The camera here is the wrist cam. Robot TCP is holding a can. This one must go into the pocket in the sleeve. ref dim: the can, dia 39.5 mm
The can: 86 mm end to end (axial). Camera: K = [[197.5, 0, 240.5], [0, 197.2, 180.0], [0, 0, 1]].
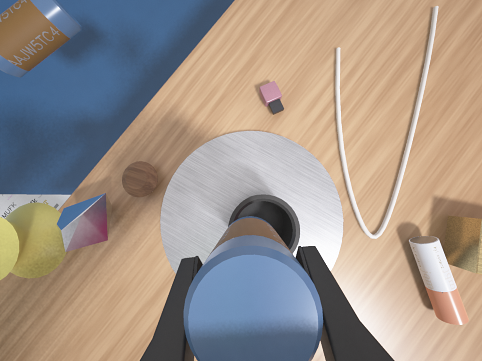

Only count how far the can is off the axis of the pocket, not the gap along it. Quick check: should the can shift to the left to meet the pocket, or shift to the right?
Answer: It should shift to the right.
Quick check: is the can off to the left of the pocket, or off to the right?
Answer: It's off to the left.
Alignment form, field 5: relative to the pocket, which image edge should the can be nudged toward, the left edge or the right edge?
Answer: Right edge
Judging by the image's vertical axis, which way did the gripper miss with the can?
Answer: Down
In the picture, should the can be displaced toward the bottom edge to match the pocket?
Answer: No
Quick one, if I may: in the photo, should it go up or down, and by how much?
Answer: Up, 7.8 mm
